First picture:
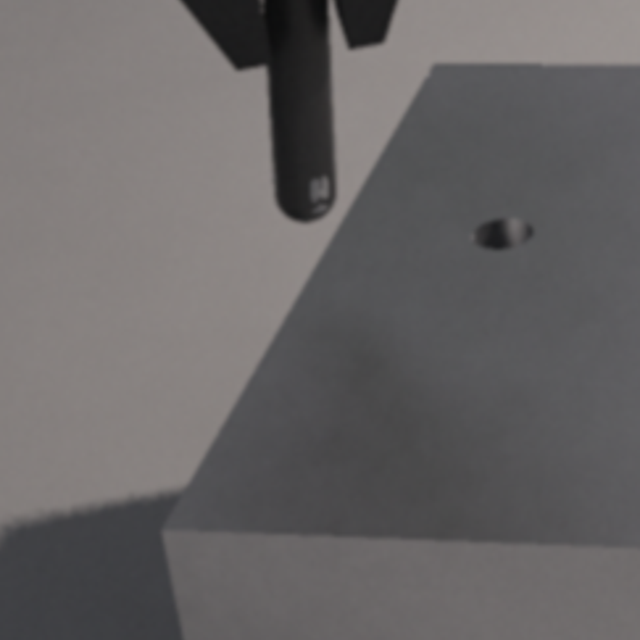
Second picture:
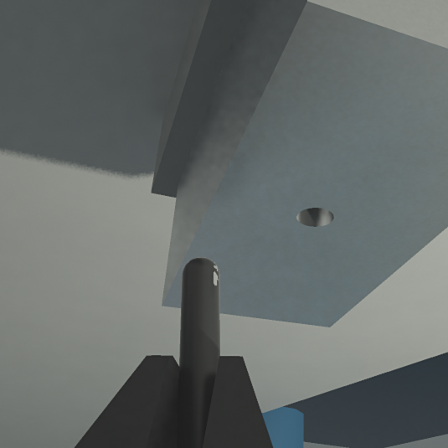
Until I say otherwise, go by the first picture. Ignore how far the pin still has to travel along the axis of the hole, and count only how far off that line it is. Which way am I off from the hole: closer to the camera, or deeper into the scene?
Closer to the camera.

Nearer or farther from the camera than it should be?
nearer

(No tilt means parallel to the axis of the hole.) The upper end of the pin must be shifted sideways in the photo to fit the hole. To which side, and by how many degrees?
Left, 5°

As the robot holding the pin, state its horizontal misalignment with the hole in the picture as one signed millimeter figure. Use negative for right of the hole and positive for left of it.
+21.6 mm

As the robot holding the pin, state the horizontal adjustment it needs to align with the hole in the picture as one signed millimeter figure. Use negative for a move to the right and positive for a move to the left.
-21.6 mm
